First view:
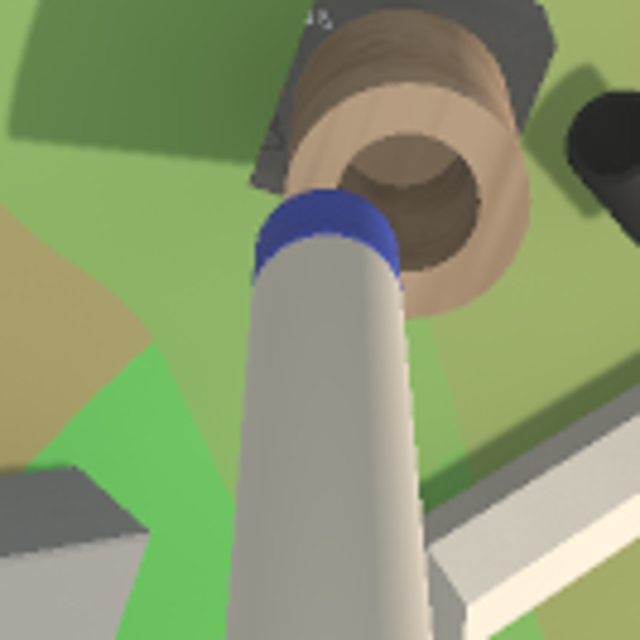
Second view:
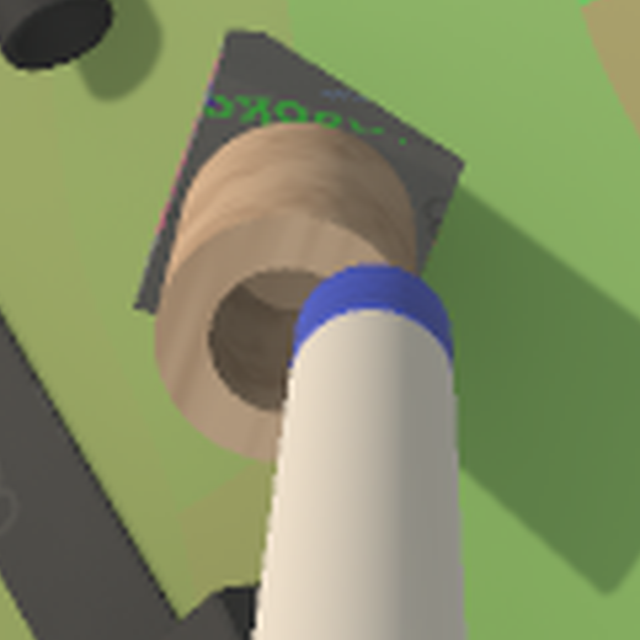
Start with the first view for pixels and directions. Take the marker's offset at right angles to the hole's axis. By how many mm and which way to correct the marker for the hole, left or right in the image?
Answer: 9 mm right
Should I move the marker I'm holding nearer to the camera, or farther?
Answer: I should move it nearer.
